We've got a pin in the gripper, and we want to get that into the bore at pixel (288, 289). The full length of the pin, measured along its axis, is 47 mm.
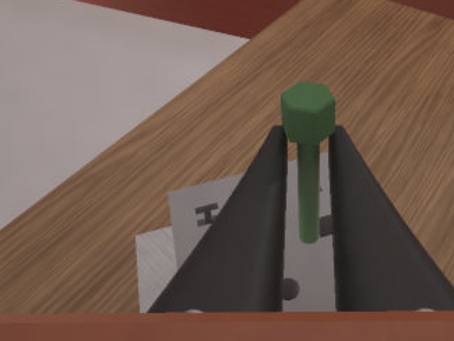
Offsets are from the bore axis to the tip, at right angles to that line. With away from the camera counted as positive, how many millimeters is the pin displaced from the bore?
1 mm
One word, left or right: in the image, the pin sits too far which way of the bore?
right
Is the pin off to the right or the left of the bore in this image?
The right
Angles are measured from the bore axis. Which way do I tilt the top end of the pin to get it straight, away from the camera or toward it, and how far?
Toward the camera, 5 degrees
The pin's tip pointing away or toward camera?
toward
